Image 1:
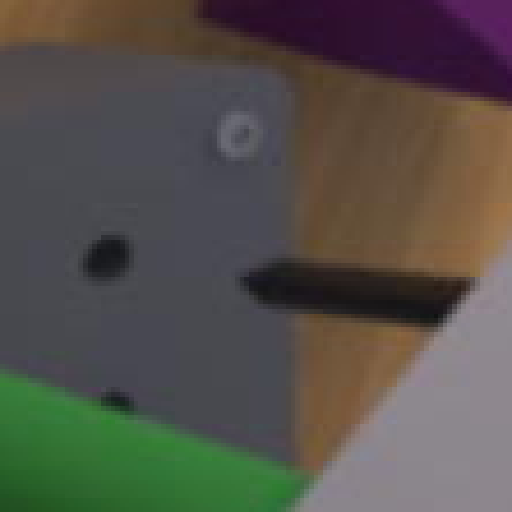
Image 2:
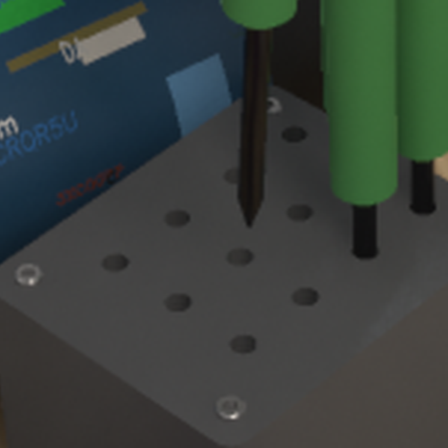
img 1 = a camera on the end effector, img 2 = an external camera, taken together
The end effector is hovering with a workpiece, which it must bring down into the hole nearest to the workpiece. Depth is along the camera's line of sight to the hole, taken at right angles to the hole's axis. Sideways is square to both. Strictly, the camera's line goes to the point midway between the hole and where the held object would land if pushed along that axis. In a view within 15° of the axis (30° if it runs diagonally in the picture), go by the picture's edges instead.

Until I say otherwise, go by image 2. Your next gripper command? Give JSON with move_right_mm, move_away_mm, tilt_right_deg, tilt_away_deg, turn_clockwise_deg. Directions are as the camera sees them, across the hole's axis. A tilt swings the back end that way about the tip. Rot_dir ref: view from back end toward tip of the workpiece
{"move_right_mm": -1.7, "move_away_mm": 0.4, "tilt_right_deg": -4, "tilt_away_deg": 2, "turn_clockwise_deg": 0}
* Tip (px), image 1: [240, 279]
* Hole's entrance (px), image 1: [108, 259]
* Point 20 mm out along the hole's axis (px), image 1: [236, 291]
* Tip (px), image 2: [249, 226]
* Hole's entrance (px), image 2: [243, 344]
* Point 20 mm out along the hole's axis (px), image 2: [237, 238]
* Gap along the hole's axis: 22.3 mm
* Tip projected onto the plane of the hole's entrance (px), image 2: [255, 345]
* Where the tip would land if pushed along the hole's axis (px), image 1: [96, 244]
